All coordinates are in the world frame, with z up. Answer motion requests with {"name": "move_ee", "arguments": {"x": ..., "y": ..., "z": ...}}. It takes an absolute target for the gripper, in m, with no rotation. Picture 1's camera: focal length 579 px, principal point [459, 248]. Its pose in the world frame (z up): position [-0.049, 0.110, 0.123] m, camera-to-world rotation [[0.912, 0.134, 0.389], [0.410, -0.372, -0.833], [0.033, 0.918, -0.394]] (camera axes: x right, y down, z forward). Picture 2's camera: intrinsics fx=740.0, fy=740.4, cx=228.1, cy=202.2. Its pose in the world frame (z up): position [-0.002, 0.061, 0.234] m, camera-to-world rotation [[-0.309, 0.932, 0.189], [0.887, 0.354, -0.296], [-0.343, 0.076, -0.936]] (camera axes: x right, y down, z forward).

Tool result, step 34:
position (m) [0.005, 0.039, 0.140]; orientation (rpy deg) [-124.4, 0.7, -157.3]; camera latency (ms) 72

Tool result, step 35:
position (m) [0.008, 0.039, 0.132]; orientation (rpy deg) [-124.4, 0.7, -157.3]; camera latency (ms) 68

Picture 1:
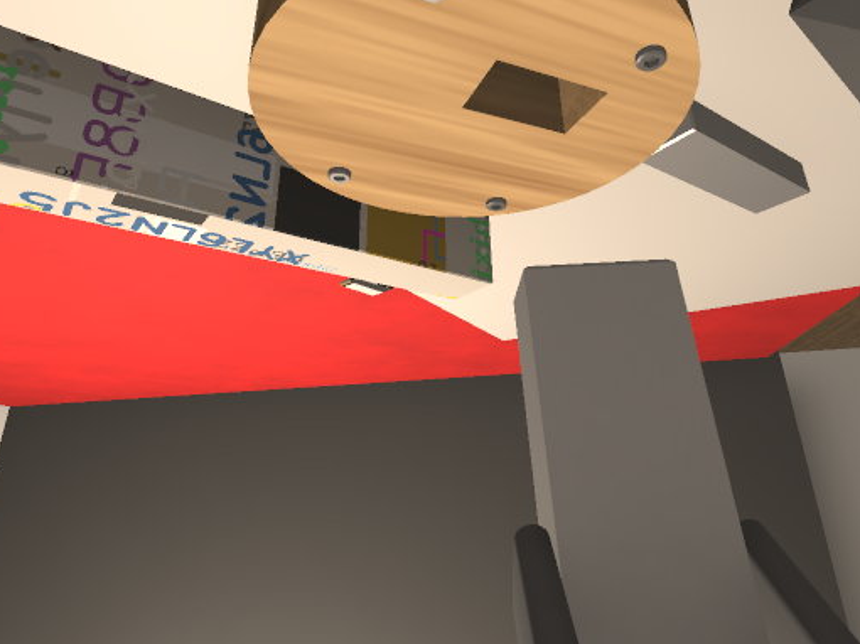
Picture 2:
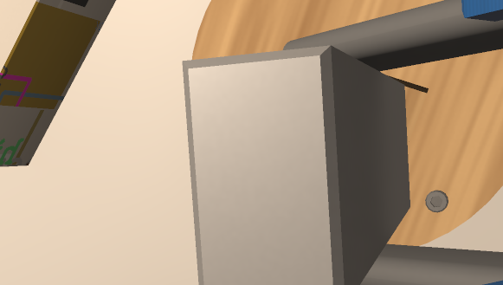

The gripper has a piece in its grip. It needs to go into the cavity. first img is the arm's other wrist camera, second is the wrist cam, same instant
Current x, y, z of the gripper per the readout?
[0.008, 0.039, 0.132]
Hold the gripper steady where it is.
{"name": "move_ee", "arguments": {"x": 0.008, "y": 0.039, "z": 0.132}}
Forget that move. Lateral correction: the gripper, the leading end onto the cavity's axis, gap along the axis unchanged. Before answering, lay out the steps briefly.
Now at [0.008, 0.039, 0.132]
Move by [-0.004, -0.005, 0.000]
x: 0.008 - 0.004 = 0.004
y: 0.039 - 0.005 = 0.034
z: 0.132 + 0.000 = 0.132
Final answer: {"name": "move_ee", "arguments": {"x": 0.004, "y": 0.034, "z": 0.132}}
